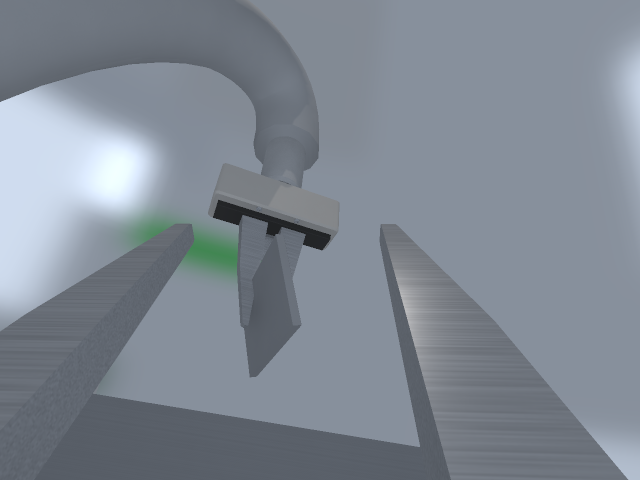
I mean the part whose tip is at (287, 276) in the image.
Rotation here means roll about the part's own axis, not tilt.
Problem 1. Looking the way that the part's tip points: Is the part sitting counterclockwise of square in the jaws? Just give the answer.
no
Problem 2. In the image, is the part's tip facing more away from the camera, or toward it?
toward
